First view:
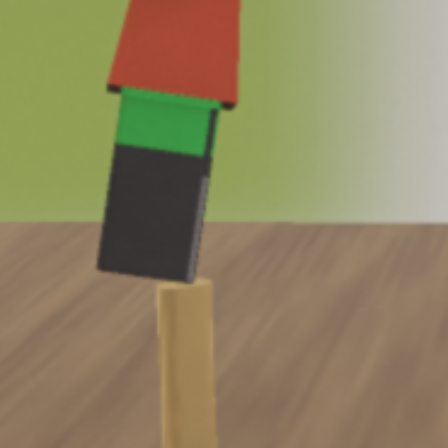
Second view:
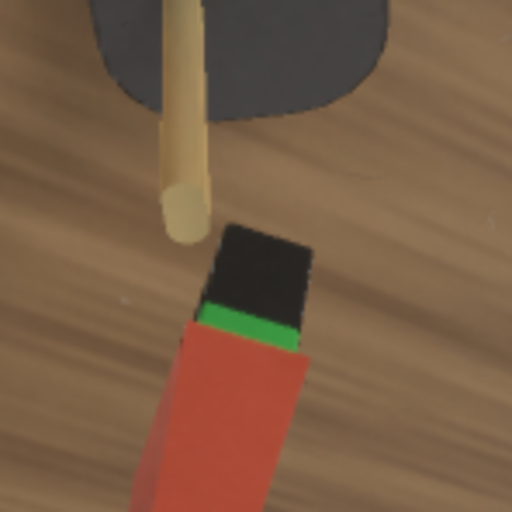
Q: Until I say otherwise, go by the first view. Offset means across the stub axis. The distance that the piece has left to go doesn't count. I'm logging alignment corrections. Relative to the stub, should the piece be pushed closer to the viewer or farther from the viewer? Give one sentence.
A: It should be pushed farther from the viewer.
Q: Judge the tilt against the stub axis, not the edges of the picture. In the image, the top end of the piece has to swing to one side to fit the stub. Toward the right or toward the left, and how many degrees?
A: Toward the left, 11°
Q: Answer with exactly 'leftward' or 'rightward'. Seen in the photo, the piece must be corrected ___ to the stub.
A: rightward
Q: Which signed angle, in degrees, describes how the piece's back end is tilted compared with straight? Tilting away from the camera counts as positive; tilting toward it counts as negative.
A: +13°
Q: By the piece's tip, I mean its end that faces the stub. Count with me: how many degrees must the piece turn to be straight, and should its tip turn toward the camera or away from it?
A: 13 degrees, away from the camera.
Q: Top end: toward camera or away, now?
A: away
